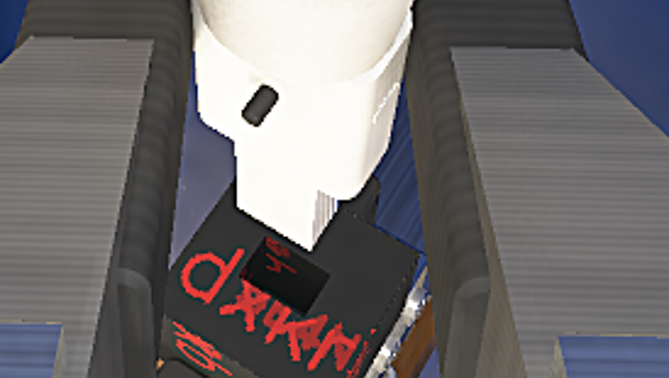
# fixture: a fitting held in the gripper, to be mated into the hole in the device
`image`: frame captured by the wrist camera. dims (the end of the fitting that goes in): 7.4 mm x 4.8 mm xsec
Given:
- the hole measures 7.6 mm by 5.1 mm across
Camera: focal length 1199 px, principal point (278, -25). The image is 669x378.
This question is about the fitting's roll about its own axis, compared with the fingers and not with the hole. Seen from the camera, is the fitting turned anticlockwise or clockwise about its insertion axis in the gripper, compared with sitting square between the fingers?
Clockwise

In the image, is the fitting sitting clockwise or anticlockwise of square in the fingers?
clockwise

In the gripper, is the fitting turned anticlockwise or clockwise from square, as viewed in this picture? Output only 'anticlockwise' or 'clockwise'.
clockwise
